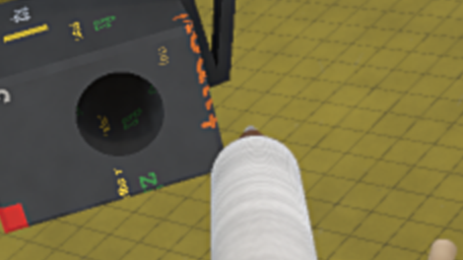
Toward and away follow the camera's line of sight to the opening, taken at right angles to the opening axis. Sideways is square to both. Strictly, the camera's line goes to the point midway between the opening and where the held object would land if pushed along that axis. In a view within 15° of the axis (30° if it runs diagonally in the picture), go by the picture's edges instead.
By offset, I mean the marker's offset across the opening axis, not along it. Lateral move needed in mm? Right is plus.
-17.9 mm
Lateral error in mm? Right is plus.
17.9 mm
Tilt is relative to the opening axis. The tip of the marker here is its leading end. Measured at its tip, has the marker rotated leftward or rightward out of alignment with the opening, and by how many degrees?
Rightward, 7°
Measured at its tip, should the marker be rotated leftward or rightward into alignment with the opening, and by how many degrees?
Leftward, 7°
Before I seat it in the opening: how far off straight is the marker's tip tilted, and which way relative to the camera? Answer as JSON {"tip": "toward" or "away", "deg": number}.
{"tip": "away", "deg": 8}
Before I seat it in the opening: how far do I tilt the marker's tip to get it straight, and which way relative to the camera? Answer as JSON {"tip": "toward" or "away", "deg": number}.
{"tip": "toward", "deg": 8}
